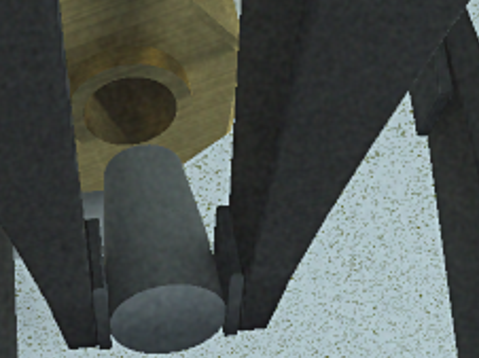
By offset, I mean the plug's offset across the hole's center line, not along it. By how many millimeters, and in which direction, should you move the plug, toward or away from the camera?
5.3 mm away from the camera

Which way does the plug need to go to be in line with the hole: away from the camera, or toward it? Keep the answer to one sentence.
It needs to go away from the camera.

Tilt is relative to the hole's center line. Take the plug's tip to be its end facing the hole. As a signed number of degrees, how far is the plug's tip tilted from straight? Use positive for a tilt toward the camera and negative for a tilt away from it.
-3°
